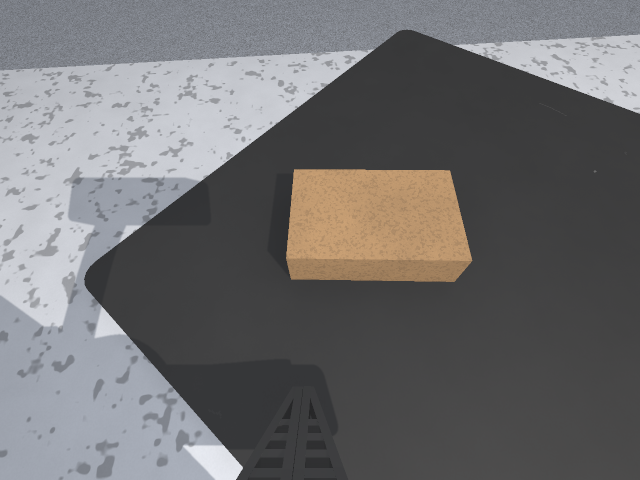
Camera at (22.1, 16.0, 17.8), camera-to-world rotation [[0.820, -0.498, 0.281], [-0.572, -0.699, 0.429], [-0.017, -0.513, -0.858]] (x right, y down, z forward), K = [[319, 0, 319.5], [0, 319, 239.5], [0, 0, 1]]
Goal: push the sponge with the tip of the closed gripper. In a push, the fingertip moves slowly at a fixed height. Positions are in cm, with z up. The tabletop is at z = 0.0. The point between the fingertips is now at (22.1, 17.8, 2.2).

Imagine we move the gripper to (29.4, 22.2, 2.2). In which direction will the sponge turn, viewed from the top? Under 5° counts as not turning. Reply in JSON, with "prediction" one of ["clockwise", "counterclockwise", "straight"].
{"prediction": "straight"}

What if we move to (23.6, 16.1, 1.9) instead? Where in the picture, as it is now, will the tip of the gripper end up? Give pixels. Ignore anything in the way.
(353, 407)

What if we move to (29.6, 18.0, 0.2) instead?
(414, 309)

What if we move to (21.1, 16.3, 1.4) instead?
(305, 440)

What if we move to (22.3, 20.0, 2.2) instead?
(282, 347)

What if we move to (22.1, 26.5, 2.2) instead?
(218, 252)

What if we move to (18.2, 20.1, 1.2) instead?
(206, 403)
